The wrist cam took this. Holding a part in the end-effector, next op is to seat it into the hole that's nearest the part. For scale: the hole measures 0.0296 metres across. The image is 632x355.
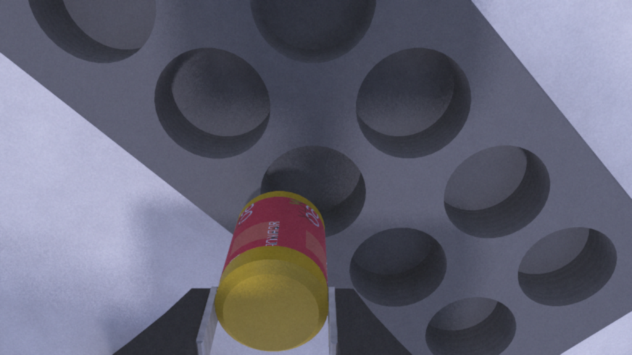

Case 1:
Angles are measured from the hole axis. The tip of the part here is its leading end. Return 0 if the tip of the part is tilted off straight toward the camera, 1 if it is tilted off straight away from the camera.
1

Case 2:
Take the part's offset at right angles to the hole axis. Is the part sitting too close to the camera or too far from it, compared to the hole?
Too far

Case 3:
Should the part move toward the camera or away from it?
toward

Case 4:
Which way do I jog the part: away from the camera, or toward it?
toward

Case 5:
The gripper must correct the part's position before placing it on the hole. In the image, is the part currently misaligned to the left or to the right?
To the left

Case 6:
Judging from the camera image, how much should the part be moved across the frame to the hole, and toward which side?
8.3 mm toward the right

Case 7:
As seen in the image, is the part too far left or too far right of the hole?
Too far left
